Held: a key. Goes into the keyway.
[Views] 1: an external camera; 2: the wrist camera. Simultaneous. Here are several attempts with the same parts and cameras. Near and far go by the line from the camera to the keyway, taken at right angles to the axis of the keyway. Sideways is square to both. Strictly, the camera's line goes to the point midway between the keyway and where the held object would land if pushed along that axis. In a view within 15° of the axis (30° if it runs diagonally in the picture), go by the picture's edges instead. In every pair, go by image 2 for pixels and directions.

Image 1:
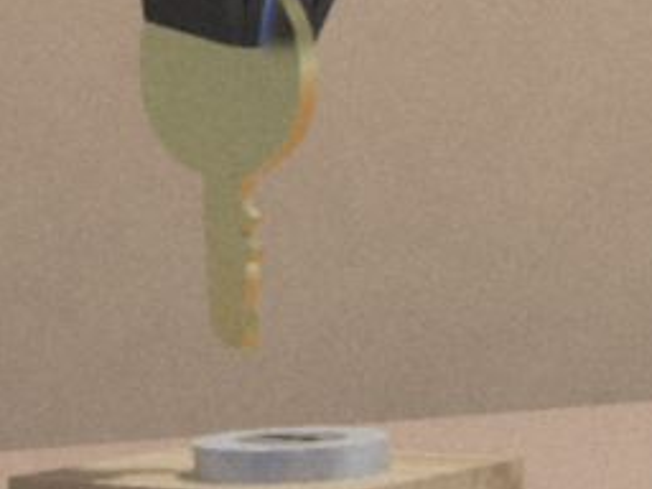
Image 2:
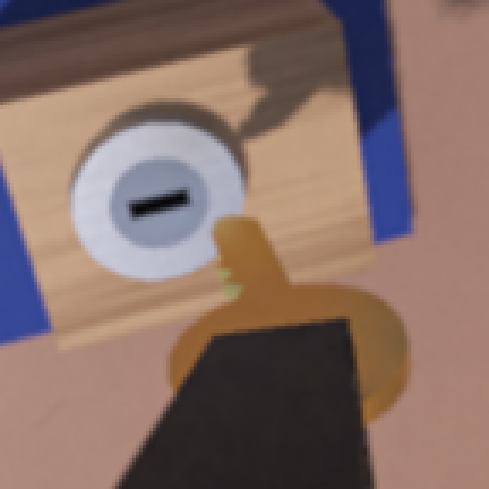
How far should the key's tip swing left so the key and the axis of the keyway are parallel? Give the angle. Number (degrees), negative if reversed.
0

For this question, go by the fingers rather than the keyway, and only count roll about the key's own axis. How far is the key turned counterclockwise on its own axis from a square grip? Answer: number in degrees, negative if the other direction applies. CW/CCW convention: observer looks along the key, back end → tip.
0

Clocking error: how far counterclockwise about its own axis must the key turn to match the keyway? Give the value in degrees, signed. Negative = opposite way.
0
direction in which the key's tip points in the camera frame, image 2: [-0.25, -0.44, 0.86]

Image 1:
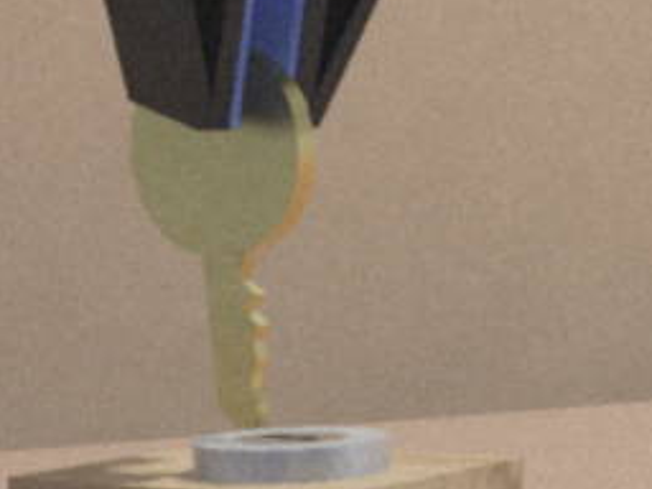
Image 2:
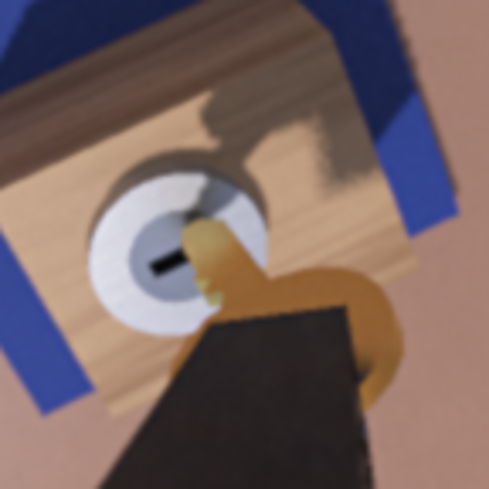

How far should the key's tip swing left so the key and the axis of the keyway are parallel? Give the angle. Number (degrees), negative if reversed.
-5

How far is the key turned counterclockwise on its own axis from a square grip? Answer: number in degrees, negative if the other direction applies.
+14

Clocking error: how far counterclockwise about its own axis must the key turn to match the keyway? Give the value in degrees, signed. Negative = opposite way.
-2

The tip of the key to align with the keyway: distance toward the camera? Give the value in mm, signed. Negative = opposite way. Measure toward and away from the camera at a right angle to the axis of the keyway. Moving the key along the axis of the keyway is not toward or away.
-3.6
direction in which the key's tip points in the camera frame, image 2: [-0.35, -0.40, 0.84]

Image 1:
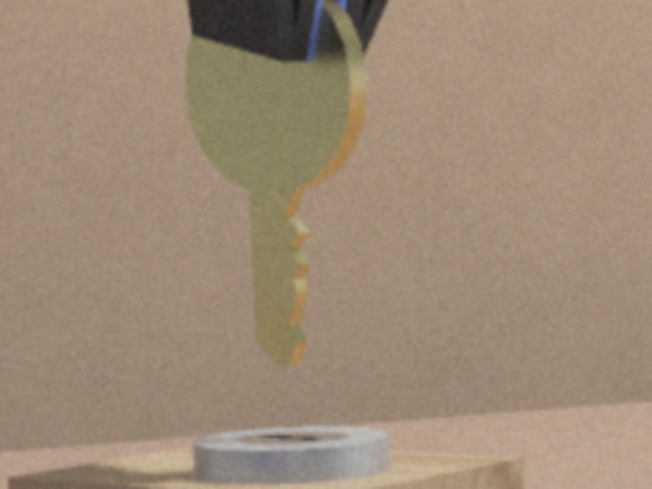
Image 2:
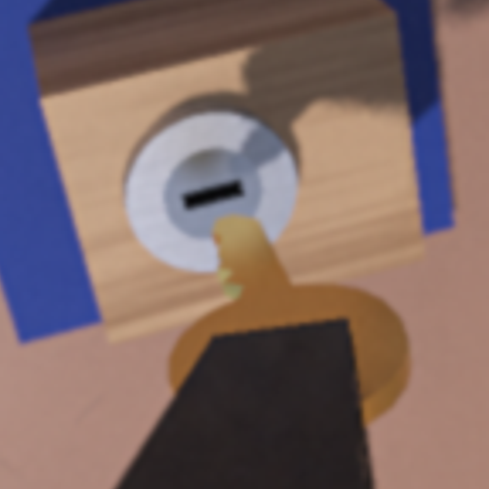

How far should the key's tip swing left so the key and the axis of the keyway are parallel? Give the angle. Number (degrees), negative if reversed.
0

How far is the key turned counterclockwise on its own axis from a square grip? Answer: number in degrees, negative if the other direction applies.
0

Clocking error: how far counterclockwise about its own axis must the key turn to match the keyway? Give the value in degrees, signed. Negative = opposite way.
0

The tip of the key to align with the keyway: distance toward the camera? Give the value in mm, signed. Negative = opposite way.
0.0
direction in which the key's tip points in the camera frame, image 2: [-0.24, -0.44, 0.86]
